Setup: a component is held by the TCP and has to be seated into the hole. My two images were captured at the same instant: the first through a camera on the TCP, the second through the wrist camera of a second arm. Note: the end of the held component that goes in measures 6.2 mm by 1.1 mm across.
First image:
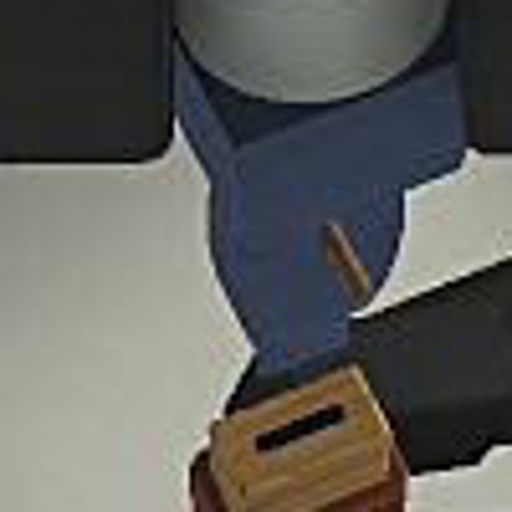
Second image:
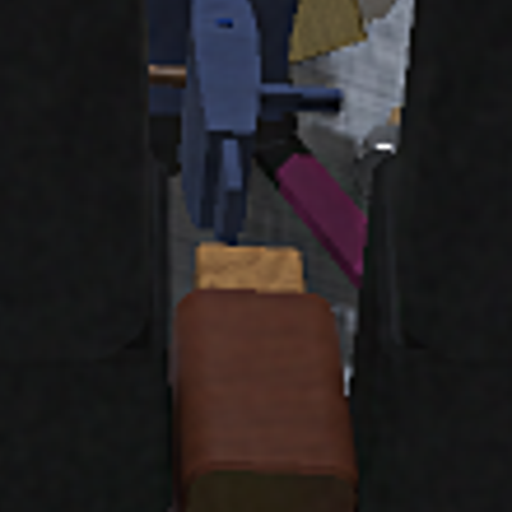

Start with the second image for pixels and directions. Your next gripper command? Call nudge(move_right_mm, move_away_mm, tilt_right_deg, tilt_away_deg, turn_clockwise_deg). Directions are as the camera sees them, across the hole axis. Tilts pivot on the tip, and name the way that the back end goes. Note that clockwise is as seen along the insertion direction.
nudge(0.0, 0.0, 0, 0, 0)
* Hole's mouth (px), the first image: (300, 428)
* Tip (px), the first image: (302, 354)
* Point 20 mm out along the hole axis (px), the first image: (304, 289)
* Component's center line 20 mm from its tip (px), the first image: (306, 197)
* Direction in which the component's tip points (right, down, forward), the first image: [0.02, 0.46, 0.89]
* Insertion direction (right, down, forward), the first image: [0.02, 0.46, 0.89]
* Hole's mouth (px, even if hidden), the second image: (239, 326)
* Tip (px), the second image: (230, 230)
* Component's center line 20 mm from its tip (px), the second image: (216, 85)
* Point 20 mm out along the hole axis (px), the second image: (225, 162)
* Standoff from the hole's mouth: 11.2 mm
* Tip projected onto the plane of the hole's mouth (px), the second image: (238, 327)
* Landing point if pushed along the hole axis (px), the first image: (299, 429)
